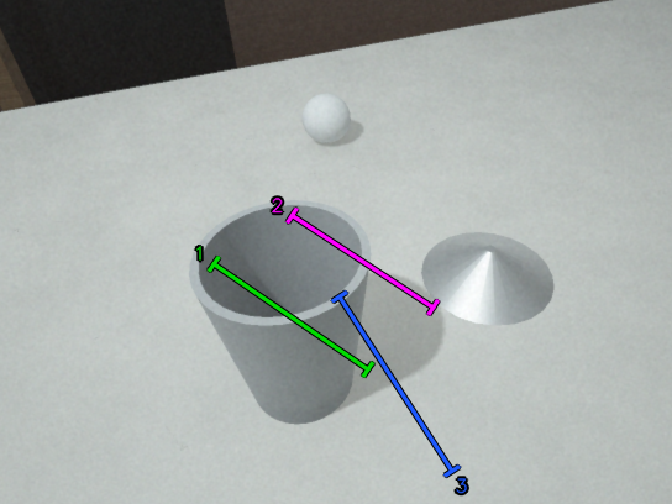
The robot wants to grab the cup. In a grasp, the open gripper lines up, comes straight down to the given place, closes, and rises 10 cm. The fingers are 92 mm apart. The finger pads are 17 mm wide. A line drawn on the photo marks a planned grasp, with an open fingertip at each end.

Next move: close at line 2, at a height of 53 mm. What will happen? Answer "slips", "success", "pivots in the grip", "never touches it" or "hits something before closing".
slips
